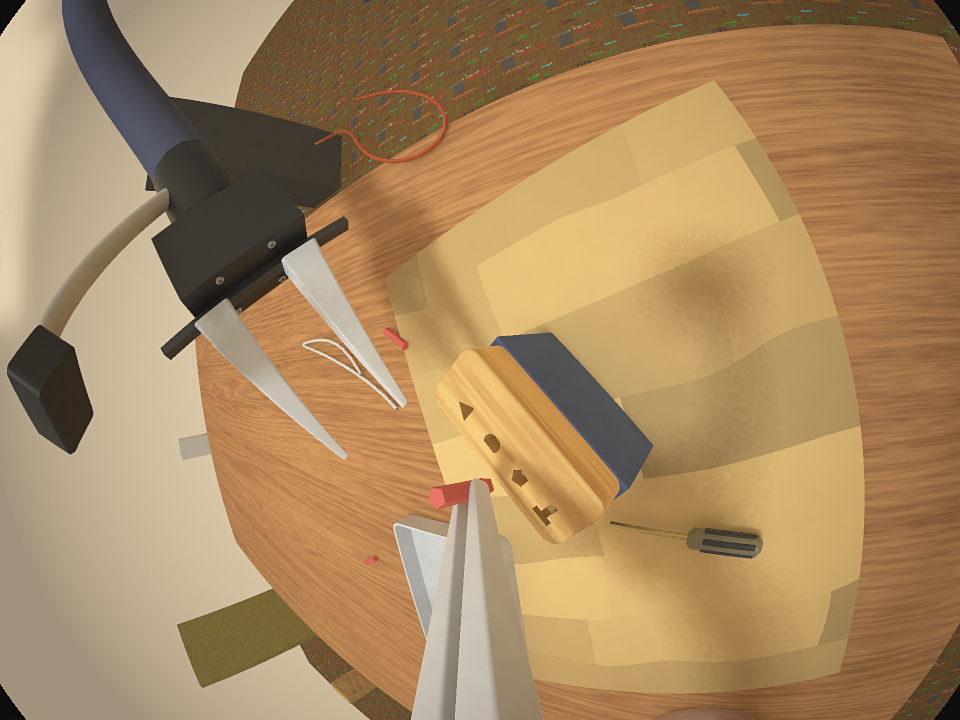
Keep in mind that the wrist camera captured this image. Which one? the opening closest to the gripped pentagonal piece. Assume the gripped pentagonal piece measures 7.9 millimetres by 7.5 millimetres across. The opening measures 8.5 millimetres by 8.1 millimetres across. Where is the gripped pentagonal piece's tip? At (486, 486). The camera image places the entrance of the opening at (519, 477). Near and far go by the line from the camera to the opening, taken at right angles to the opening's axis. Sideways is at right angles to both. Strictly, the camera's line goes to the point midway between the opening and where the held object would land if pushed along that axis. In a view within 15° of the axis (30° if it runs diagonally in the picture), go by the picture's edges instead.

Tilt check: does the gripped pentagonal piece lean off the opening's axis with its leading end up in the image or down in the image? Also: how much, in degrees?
10° down
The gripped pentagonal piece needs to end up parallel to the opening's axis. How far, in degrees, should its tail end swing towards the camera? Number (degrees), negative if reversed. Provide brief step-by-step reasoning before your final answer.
Leading end at (486, 486)
30 mm back along its center line: (437, 497)
If it were straight, that would be at (435, 516)
The difference has a component of 9.6 px closer to the camera
At about 1.79 px/mm, that's 9.6 / 1.79 = 5.4 mm
Its tail end leans asin(5.4 / 30) = 10° that way, so its leading end points farther from the camera
=> -10
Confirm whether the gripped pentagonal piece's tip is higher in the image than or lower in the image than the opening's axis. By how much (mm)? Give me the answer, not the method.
4.7 mm higher
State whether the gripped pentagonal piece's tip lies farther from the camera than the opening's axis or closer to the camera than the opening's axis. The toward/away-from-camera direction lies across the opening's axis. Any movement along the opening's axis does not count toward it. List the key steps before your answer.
Leading end at (486, 486), opening at (519, 477)
Gap along the axis ≈ 17.9 mm
Pushed straight in, it lands at (509, 471)
Its miss has a component of 4.2 px farther from the camera
Scale that way ≈ 1.77 px/mm
Offset = 4.2 / 1.77 = 2.4 mm
=> farther
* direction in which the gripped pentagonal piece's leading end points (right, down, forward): [0.56, 0.15, 0.81]
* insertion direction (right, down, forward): [0.59, -0.10, 0.80]
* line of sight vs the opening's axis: 38°
